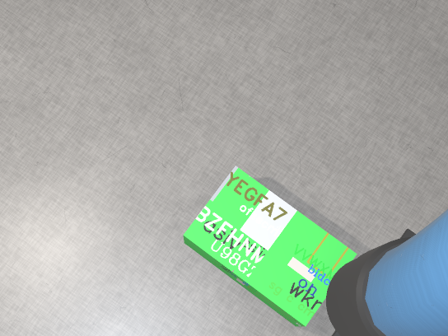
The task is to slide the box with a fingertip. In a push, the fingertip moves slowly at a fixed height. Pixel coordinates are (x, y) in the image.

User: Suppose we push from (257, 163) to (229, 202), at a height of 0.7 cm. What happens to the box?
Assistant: It slides, and turns counterclockwise by about 25° (seen from above).

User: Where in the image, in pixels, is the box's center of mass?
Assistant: (266, 248)

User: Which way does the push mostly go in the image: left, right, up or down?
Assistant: down
